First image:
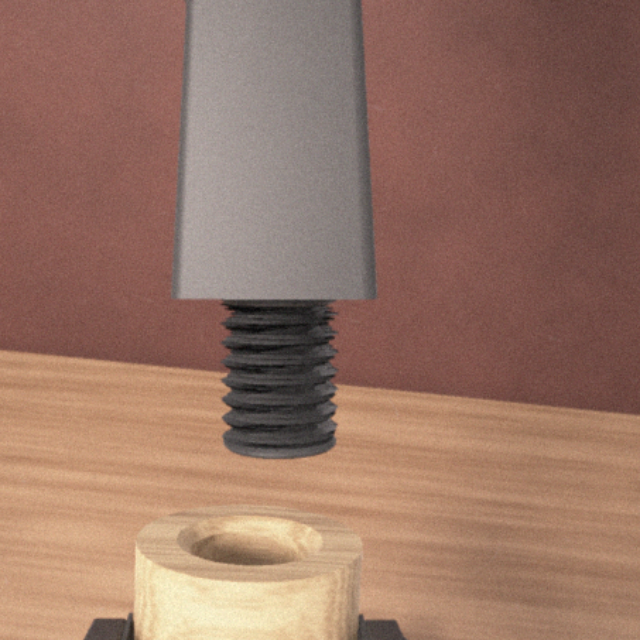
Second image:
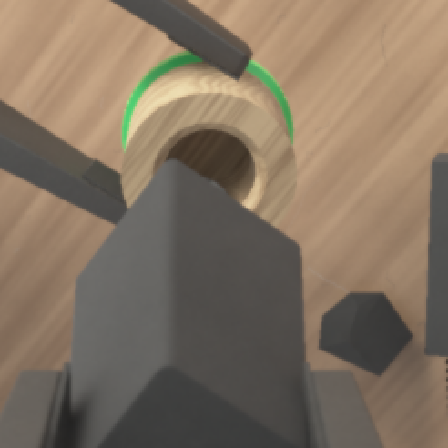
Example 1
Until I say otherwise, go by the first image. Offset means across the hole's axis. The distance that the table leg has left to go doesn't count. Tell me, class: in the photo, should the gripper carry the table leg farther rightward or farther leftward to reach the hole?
It should carry it farther leftward.

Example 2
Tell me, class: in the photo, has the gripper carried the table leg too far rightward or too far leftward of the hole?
It has carried it too far rightward.

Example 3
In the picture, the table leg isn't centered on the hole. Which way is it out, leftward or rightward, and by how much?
Rightward, 3.6 mm

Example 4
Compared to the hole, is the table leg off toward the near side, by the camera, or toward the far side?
Toward the near side, 1.9 mm.

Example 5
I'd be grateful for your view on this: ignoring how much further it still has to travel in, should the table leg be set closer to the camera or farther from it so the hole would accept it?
farther

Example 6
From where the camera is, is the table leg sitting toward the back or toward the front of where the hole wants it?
front

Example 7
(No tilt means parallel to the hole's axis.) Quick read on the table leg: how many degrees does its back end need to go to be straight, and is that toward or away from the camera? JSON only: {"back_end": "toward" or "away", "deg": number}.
{"back_end": "away", "deg": 1.5}

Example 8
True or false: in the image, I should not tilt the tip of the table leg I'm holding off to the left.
False
